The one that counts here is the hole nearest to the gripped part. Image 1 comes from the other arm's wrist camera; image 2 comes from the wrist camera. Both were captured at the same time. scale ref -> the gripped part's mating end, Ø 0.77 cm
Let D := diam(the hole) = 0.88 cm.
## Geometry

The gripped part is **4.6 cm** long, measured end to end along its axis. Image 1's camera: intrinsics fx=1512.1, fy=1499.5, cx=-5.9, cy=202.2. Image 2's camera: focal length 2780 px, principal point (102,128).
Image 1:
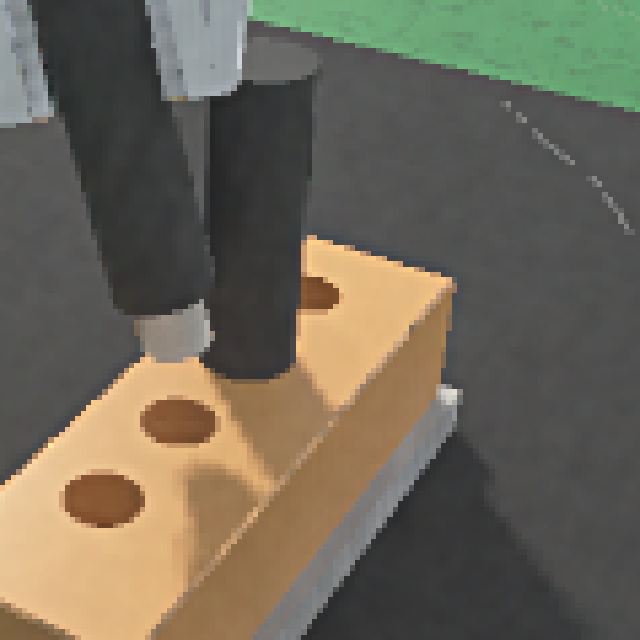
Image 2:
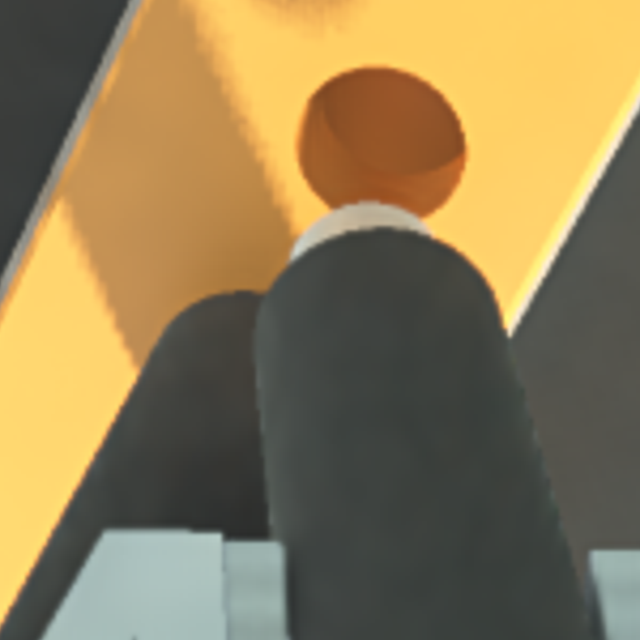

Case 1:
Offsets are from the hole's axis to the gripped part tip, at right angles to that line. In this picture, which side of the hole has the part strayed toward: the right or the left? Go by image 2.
It has strayed toward the right.
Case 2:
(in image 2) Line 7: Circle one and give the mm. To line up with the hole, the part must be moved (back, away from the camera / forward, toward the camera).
Forward, toward the camera, 3 mm
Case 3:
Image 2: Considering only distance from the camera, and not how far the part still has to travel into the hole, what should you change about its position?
Move it closer to the camera
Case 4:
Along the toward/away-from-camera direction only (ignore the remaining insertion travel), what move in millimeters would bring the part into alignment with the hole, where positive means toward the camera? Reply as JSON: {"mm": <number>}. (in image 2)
{"mm": 3}
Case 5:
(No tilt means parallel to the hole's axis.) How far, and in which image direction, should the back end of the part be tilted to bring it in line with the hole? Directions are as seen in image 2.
13° to the left
